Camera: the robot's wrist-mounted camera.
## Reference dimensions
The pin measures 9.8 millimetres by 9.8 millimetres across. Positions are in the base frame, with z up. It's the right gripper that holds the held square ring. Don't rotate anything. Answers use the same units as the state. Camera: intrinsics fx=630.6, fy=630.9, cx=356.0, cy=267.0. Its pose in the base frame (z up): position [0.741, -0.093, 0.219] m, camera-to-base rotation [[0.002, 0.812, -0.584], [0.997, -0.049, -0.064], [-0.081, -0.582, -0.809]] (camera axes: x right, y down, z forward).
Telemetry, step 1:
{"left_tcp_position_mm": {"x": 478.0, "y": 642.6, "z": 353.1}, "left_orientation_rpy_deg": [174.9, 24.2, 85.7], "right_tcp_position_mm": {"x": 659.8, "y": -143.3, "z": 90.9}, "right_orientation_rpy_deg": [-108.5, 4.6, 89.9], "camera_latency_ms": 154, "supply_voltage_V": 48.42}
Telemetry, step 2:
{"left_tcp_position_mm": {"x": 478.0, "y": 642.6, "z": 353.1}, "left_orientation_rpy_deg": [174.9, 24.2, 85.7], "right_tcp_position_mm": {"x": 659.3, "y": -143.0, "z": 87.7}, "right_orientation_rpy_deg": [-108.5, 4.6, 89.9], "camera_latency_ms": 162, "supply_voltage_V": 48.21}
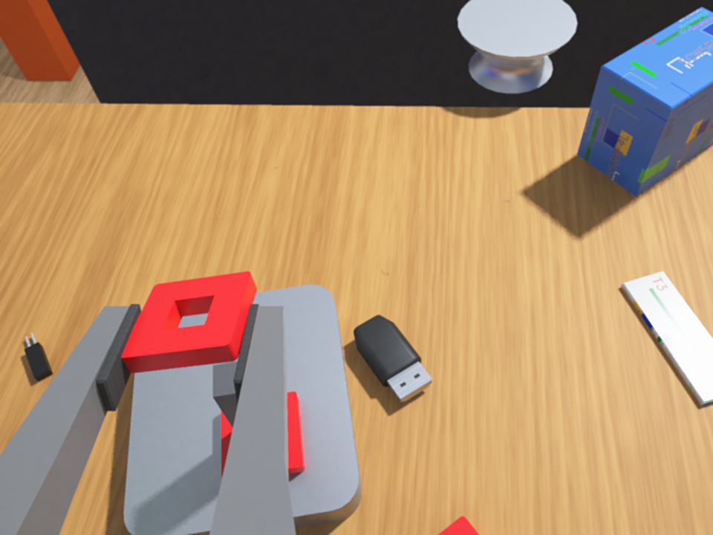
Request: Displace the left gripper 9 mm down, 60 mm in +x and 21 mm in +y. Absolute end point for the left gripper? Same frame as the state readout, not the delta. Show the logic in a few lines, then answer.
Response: Now at {"x": 478.0, "y": 642.6, "z": 353.1}
Move by {"x": 60.0, "y": 21.0, "z": -9.0}
x: 478.0 + 60.0 = 538.0
y: 642.6 + 21.0 = 663.6
z: 353.1 - 9.0 = 344.1
Answer: {"x": 538.0, "y": 663.6, "z": 344.1}

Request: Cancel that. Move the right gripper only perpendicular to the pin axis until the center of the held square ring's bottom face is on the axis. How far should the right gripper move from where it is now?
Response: {"x": -0.2, "y": 1.2, "z": 0.0}

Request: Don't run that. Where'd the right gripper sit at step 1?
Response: {"x": 659.8, "y": -143.3, "z": 90.9}
